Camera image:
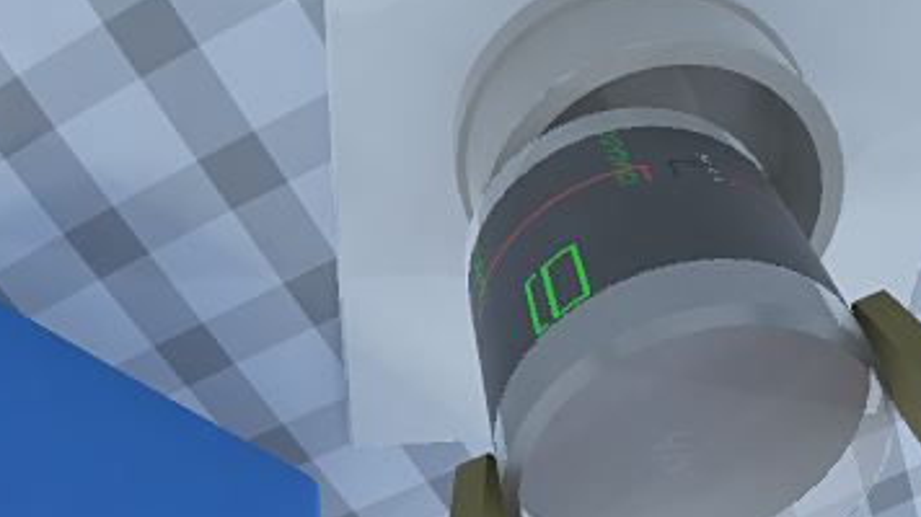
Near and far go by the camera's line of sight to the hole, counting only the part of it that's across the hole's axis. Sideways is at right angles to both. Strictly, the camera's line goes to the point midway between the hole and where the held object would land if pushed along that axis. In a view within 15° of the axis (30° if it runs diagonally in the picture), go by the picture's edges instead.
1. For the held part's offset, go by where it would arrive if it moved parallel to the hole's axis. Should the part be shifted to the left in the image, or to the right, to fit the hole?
It should be shifted to the right.
